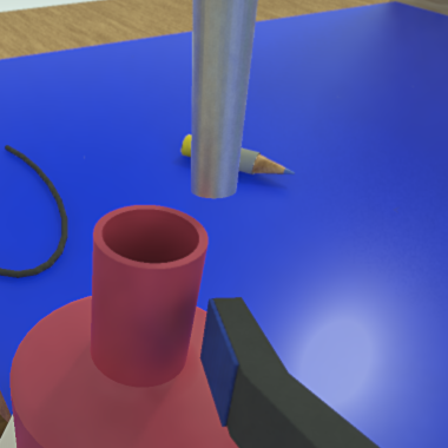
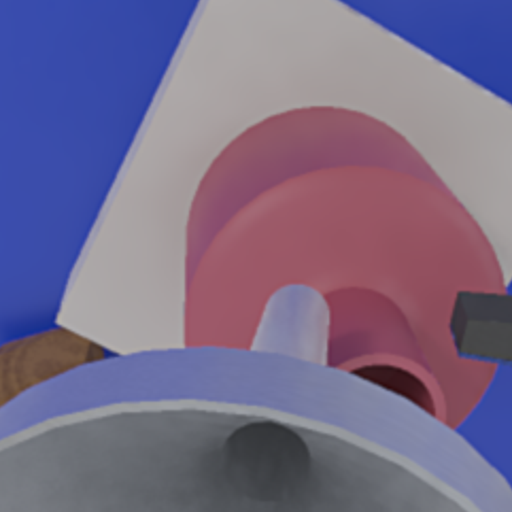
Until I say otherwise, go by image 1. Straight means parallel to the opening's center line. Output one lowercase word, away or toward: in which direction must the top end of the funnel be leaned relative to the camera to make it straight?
toward
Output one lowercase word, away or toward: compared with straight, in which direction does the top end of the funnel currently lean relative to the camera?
away
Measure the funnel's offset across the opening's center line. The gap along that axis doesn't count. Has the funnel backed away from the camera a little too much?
Yes
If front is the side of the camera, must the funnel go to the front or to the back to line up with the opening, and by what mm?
To the front, 20.7 mm.
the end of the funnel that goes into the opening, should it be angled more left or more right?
left
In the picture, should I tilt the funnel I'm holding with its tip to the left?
Yes
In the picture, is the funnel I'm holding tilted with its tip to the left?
No
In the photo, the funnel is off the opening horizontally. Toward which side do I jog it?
The left side
